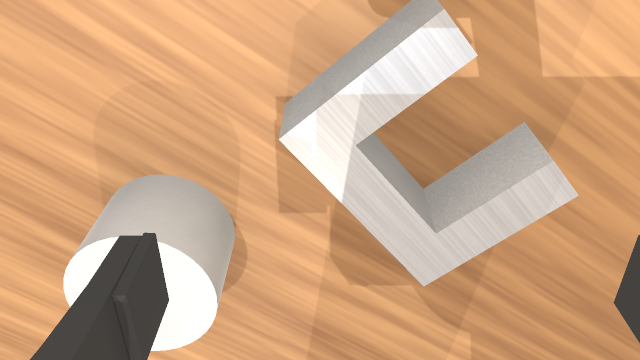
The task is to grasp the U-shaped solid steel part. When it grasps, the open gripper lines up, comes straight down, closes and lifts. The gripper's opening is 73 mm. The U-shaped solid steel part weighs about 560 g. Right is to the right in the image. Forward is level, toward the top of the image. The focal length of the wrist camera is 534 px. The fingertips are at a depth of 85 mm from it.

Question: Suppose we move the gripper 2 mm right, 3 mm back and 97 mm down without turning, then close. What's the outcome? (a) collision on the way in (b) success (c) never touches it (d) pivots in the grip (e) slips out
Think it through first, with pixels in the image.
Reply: Open fingertips: [251, 77] and [481, 77]
Their height above the table: 7 mm
Way in: clear.
The fingers overlap it by 21 mm from their tips.
Width at the pads: 40 mm
Once gripped, the pads press on it head-on.
Weight: about 560 g
Center of mass: [411, 157], 30 mm horizontally from the middle of where it's gripped
The pads can hold that.
Answer: b

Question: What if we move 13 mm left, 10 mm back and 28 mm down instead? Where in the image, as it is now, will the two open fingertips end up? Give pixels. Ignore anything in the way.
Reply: [143, 216] and [485, 217]

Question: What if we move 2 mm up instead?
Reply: [160, 273] and [628, 275]

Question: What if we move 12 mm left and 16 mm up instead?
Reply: [43, 340] and [588, 344]

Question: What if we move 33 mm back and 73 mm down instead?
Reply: [242, 196] and [480, 197]

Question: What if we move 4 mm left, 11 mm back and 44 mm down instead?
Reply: [201, 183] and [504, 183]
